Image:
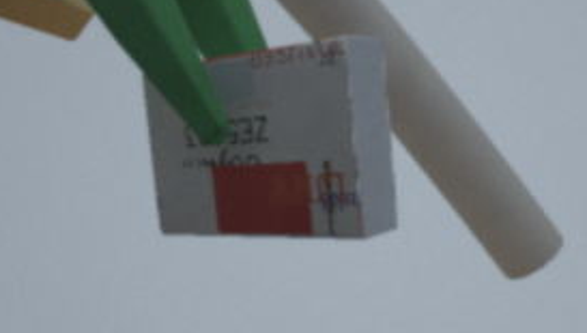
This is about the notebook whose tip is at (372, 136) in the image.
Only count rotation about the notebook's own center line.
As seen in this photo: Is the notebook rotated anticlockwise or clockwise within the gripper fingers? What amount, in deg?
anticlockwise, 14°
